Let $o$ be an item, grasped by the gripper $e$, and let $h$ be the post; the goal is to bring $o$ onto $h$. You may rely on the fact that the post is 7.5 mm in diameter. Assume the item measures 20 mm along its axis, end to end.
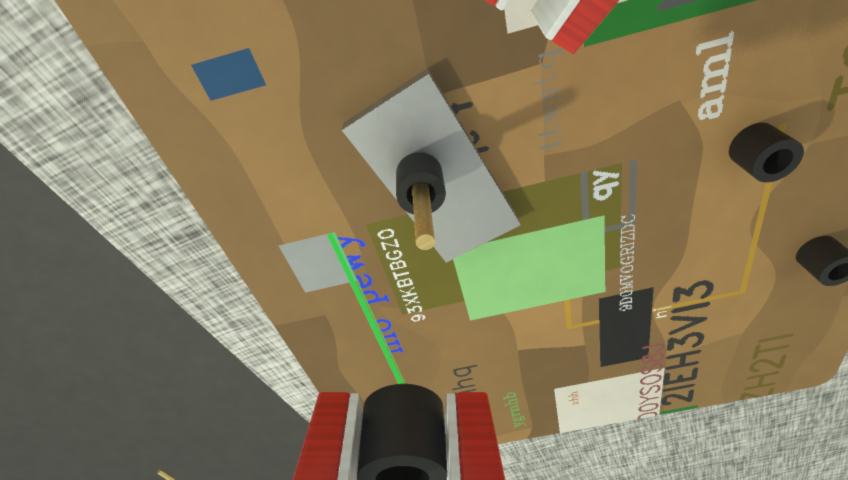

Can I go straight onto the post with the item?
Not yet. Shift the item 10.0 mm to the right and 7.3 mm toward the viewer. Then guide it straight on.
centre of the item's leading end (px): (403,407)
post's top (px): (425,242)
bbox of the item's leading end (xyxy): [363, 382, 443, 429]
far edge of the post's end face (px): (425,249)
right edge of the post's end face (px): (435,241)
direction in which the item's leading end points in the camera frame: [-0.02, -0.59, 0.81]

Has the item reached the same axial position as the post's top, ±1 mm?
no
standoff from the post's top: 65.9 mm
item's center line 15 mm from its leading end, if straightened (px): (404,460)
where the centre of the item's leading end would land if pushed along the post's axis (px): (400,258)
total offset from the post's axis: 12.4 mm
